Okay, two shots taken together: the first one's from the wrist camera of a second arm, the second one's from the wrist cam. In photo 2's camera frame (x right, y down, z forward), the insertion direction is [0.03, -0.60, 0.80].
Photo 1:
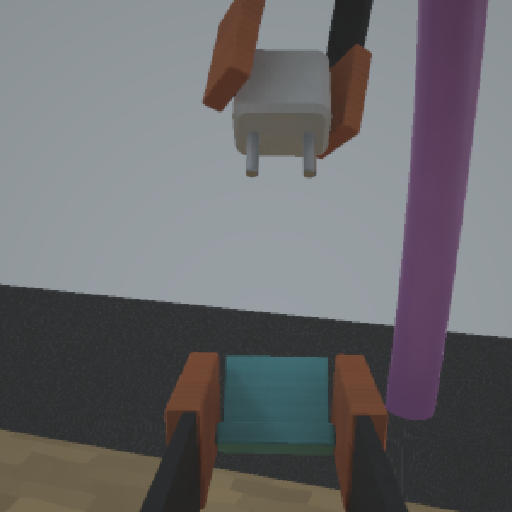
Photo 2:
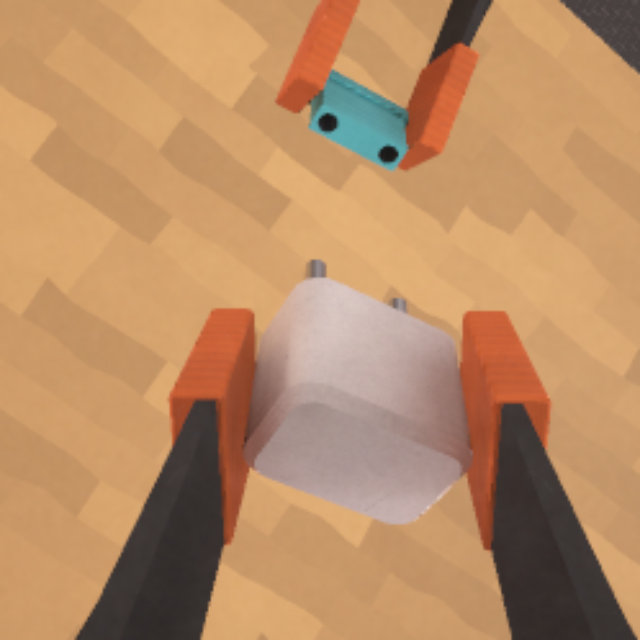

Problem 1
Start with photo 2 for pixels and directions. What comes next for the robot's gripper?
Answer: It's lined up and straight, so guide it straight in.
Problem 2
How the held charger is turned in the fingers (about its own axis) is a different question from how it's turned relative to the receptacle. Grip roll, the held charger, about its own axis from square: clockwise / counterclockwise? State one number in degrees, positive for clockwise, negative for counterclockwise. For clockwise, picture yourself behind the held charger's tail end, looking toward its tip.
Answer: +30
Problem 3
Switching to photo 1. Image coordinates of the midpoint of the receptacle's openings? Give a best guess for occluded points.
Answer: (276, 362)
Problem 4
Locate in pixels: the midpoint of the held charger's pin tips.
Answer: (280, 174)
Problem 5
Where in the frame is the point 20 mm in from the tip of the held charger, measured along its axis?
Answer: (281, 129)
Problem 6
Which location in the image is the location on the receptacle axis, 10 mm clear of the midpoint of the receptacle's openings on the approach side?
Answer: (277, 329)
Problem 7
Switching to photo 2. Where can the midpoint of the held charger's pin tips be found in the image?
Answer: (357, 285)
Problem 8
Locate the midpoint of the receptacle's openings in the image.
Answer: (358, 139)
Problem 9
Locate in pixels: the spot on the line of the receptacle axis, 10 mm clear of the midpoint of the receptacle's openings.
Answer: (358, 156)
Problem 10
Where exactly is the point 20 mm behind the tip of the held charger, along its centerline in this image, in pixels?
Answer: (357, 351)
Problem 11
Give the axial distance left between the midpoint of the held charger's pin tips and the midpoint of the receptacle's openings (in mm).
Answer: 67
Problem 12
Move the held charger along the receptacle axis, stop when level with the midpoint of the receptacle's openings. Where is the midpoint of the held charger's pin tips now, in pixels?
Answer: (356, 139)
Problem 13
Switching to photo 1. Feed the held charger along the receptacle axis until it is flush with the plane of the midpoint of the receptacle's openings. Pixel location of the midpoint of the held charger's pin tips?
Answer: (277, 362)
